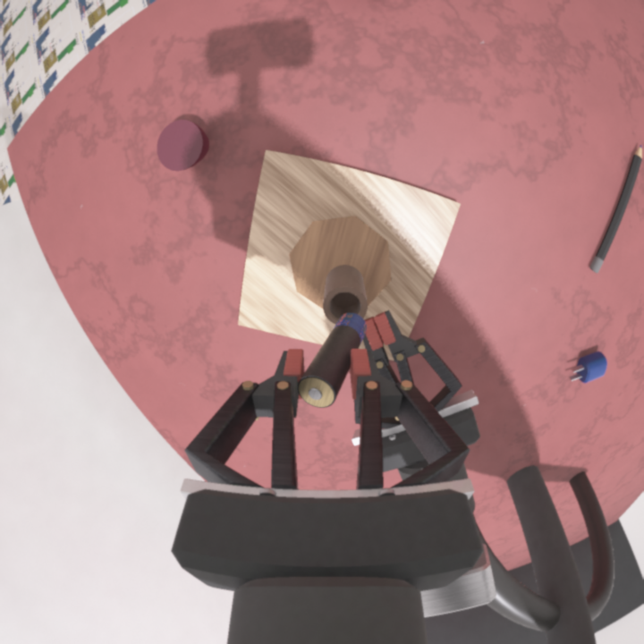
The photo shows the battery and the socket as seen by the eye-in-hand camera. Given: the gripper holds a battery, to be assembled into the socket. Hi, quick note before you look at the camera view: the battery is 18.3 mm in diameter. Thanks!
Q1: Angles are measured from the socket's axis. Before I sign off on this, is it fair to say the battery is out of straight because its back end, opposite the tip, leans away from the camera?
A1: No
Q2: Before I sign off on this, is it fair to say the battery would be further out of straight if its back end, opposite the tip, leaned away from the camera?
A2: No
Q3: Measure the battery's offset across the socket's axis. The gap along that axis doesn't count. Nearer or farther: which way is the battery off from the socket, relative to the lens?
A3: Farther
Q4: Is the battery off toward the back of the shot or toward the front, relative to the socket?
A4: Toward the back
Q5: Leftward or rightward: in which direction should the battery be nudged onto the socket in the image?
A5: Leftward
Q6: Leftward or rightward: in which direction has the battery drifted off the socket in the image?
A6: Rightward
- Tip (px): x=352, y=326
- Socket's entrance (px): x=345, y=307
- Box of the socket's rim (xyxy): [329, 293, 360, 321]
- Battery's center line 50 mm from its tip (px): x=326, y=373
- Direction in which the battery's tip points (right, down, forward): [0.31, -0.44, 0.84]
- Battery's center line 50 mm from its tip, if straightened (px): x=354, y=378
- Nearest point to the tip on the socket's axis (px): x=345, y=316
